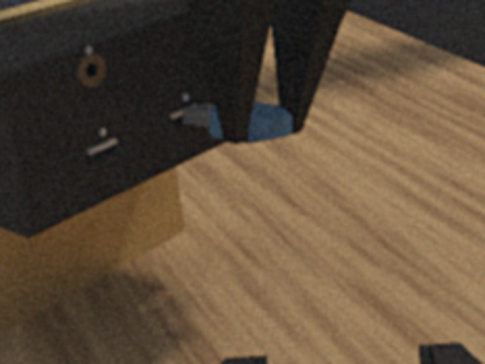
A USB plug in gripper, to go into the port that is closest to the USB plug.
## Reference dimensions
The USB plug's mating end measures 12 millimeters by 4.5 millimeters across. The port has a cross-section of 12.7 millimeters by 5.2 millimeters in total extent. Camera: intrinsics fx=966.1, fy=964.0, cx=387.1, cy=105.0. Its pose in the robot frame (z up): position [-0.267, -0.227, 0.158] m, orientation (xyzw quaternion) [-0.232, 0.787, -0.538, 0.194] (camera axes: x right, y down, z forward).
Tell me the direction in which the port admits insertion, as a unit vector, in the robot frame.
[1.00, 0.00, 0.00]
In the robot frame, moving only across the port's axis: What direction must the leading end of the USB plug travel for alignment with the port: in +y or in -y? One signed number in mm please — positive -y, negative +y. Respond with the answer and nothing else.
-1.6
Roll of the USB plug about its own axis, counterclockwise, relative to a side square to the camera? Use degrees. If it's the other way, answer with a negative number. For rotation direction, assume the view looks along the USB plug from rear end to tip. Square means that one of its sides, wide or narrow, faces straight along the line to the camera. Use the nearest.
13
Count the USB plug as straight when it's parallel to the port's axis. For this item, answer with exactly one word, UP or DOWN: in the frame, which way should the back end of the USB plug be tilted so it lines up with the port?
DOWN
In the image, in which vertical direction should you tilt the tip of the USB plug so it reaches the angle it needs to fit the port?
Up
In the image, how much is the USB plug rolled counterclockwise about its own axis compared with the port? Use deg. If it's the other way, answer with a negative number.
-12
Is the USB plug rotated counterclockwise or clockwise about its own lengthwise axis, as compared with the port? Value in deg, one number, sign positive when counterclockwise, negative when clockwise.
-12
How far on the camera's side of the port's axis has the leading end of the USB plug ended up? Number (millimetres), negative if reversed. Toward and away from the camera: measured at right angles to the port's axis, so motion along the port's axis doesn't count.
-1.3
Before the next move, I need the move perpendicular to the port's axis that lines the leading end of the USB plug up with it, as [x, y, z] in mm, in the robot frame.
[0.0, 1.6, -0.2]
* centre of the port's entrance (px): (187, 114)
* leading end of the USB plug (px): (195, 113)
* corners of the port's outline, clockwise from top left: (170, 113), (201, 99), (203, 115), (172, 129)
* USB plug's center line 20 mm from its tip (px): (249, 121)
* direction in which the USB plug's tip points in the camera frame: [-0.87, -0.12, 0.49]
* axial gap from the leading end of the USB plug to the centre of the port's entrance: 1.7 mm
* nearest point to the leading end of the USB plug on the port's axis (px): (191, 115)
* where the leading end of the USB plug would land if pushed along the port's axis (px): (191, 112)
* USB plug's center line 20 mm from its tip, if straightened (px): (245, 124)
